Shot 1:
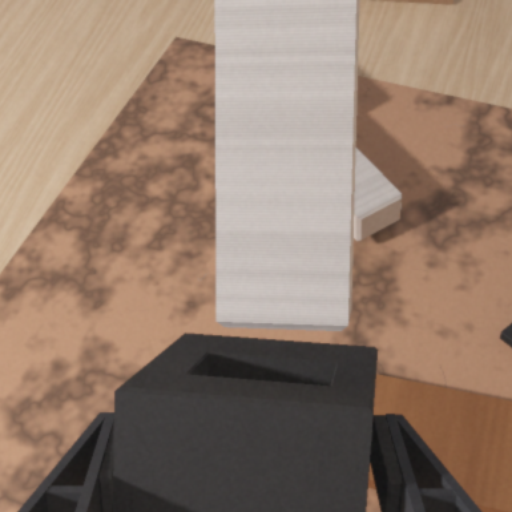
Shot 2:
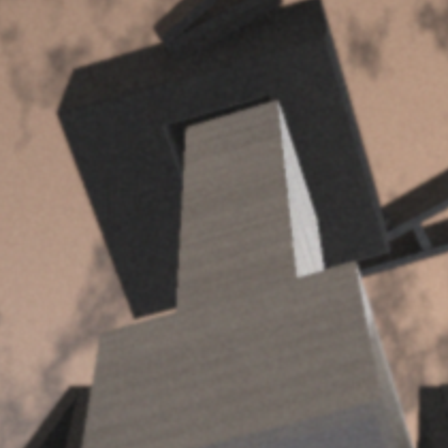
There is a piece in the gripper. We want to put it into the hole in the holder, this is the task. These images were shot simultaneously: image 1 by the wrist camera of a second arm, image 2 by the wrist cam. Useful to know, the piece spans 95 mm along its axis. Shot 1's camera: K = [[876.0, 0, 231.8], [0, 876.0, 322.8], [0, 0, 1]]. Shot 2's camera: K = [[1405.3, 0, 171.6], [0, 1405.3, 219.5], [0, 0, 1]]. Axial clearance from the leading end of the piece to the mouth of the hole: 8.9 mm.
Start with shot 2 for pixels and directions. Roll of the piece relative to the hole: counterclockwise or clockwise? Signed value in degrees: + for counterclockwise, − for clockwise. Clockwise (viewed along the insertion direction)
0
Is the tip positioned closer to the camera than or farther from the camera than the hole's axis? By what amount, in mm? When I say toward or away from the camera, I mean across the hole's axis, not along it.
Closer, 5 mm
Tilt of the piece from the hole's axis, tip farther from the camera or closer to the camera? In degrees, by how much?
Closer, 2°
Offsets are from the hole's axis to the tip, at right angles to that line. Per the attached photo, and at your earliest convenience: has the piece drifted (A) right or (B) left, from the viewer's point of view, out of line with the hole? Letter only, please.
A
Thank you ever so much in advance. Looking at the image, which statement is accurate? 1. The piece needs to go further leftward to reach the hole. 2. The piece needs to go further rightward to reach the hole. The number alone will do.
1
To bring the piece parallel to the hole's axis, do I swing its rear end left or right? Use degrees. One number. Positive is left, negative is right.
1
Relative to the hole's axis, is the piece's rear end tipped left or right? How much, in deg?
Right, 1°
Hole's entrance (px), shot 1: (265, 367)
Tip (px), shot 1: (286, 321)
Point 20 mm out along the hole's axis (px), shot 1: (270, 252)
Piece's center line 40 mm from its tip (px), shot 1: (289, 71)
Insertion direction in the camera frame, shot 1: [-0.04, 0.98, 0.19]
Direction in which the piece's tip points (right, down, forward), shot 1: [0.00, 0.98, 0.20]
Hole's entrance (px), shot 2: (237, 176)
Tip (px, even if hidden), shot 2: (252, 171)
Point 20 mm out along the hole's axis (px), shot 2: (235, 226)
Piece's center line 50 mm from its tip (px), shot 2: (260, 332)
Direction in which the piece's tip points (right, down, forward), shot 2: [0.03, -0.43, 0.90]
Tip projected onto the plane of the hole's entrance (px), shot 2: (252, 150)
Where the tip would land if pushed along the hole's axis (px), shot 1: (283, 374)
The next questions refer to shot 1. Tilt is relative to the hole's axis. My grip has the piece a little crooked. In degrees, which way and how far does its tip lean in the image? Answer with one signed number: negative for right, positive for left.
-2°
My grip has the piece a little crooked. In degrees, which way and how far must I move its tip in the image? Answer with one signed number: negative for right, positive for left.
2°
